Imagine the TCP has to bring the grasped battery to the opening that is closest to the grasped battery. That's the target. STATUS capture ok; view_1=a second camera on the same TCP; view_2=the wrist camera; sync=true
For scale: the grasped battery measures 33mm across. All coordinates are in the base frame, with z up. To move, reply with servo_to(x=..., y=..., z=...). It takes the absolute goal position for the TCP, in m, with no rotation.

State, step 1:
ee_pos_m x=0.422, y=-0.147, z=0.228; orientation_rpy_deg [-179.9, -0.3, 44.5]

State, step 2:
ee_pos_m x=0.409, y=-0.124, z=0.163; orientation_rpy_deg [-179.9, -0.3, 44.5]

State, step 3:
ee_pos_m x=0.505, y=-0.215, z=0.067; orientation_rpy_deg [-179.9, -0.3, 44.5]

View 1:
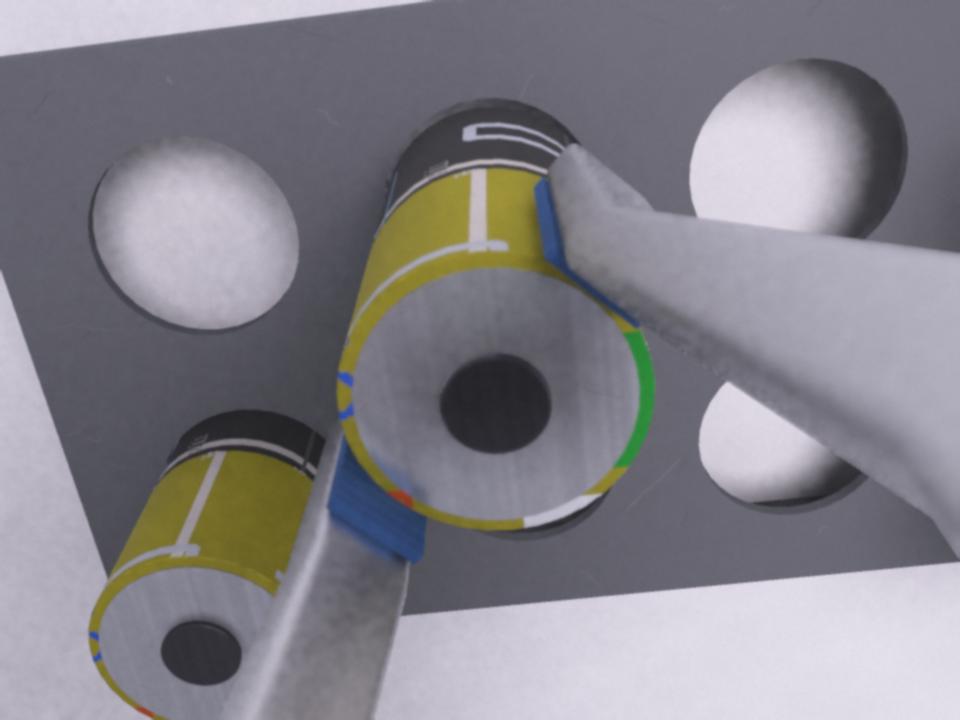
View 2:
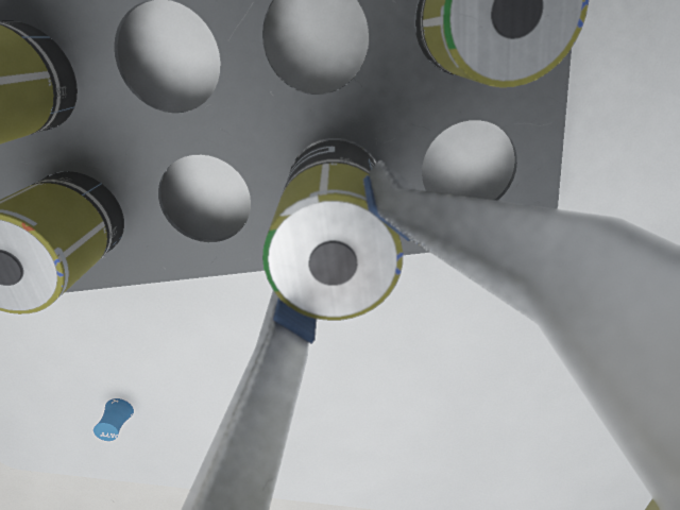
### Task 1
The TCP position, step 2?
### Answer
x=0.409, y=-0.124, z=0.163
